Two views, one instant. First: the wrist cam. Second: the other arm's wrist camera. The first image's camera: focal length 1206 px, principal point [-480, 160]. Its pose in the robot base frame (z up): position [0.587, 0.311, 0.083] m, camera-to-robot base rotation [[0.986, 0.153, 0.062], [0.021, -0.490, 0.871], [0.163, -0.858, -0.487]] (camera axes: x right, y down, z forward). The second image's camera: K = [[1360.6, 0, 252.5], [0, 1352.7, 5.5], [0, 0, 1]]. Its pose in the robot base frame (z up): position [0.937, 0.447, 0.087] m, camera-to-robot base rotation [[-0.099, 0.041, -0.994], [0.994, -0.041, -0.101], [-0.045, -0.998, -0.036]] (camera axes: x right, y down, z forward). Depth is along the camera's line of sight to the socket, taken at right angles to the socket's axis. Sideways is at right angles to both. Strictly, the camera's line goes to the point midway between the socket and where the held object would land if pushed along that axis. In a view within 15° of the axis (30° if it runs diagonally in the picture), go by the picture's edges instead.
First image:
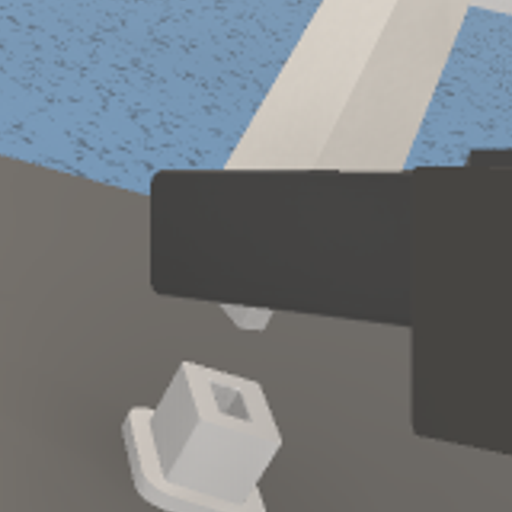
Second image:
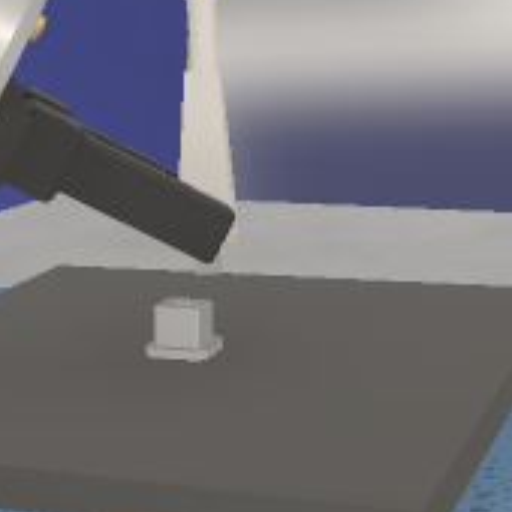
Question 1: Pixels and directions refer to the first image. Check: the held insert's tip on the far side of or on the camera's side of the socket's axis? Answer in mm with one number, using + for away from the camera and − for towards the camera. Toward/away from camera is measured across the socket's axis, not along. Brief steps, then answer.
The first image: bottom at [238, 315], socket at [230, 400]
The second image: bottom at [208, 273], socket at [182, 303]
Let g be the gap along the axis, d the offset away from the first image's camera, and s the offset to the right in the first image
s ≈ -3.0 mm
In the first image it looks 7.8 mm out along the axis: 0.88 g + 0.48 d + 0.01 s = 7.8
In the second image it looks 5.6 mm out along the axis: 0.97 g - 0.19 d - 0.16 s = 5.6
Solving: g = 6.2 mm, d = 4.9 mm
Answer: 4.9
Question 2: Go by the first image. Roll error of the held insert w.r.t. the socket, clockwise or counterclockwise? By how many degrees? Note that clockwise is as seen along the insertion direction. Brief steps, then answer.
Across its bottom, its midline runs from [227, 314] to [250, 316]
Matched to the socket, that would run from [225, 312] to [251, 318]
So it's rolled about 16° counterclockwise
Answer: 16° counterclockwise
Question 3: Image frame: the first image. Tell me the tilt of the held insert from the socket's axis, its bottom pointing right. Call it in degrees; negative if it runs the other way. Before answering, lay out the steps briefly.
Bottom at [238, 315]
30 mm back along its center line: [378, 36]
If it were straight, that would be at [395, 40]
The difference has a component of 16.9 px left
At about 13.54 px/mm, that's 16.9 / 13.54 = 1.2 mm
Its top leans asin(1.2 / 30) = 2° that way, so its bottom points right
Answer: 2
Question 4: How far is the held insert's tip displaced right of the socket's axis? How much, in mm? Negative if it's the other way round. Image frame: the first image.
-3.0
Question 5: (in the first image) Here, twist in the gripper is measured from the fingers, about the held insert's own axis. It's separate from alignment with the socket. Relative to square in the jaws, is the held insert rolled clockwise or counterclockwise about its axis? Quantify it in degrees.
17° clockwise
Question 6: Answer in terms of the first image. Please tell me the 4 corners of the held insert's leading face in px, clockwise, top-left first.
[215, 300], [238, 303], [262, 331], [239, 328]
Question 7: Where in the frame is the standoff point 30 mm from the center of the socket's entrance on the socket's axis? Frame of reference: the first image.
[389, 132]
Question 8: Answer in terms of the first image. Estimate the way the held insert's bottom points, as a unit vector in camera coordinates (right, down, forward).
[-0.12, 0.87, 0.48]
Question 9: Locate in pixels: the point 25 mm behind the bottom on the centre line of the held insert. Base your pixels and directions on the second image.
[205, 150]
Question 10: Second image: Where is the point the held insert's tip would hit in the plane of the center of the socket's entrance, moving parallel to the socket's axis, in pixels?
[210, 303]
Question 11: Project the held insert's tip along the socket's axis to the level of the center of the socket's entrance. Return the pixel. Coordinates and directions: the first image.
[210, 364]
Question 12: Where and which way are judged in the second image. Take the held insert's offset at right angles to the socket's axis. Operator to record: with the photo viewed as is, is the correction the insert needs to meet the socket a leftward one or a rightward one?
Leftward
